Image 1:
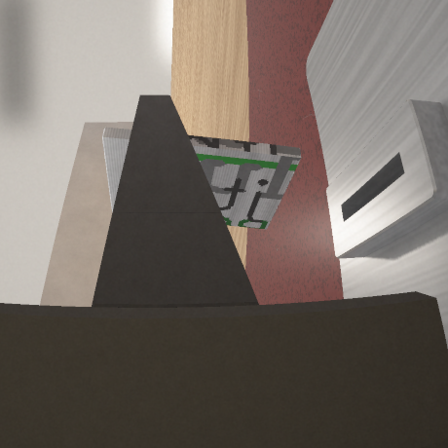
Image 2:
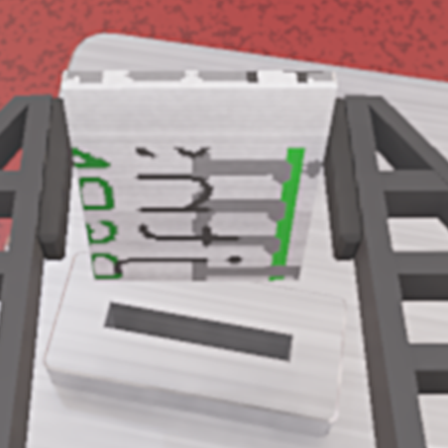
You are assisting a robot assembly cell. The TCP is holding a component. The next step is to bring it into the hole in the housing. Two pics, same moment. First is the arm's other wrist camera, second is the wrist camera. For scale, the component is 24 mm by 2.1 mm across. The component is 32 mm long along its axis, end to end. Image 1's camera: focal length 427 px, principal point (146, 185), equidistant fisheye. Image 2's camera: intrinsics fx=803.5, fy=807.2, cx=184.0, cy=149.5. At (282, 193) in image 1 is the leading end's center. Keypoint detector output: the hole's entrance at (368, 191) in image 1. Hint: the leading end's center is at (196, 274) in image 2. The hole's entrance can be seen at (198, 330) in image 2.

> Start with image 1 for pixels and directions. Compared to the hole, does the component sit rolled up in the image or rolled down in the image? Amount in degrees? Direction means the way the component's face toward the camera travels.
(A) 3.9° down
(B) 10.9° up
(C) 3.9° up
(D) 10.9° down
B
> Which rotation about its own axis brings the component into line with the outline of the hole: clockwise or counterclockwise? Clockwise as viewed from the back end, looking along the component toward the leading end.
Clockwise
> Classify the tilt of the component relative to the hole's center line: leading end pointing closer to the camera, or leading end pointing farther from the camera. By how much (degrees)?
Closer, 4.1°
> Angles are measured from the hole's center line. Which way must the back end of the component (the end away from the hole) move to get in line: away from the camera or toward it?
Toward it
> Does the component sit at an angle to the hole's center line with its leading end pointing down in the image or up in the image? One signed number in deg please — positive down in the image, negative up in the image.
6.0
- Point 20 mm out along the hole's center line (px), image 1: (273, 191)
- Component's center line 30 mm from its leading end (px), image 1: (119, 176)
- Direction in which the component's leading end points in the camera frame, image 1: [0.99, 0.10, -0.07]
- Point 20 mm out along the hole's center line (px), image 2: (200, 267)
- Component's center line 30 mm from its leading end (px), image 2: (199, 93)
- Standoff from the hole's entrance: 18 mm
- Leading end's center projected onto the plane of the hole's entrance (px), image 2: (194, 331)
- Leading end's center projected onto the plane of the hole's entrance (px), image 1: (368, 193)
